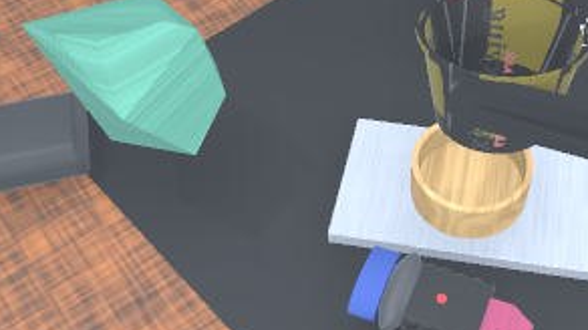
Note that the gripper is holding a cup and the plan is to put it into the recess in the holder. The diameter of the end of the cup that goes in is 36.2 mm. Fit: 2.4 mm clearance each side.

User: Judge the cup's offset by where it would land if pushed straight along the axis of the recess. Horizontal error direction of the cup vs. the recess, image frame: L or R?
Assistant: R

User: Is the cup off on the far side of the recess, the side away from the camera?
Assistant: No

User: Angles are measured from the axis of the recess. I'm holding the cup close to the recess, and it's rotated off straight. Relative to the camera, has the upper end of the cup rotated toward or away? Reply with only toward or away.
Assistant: away

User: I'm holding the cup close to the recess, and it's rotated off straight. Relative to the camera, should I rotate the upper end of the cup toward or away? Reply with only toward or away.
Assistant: toward

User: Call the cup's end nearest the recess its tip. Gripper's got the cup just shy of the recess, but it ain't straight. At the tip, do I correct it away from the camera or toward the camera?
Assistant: Away
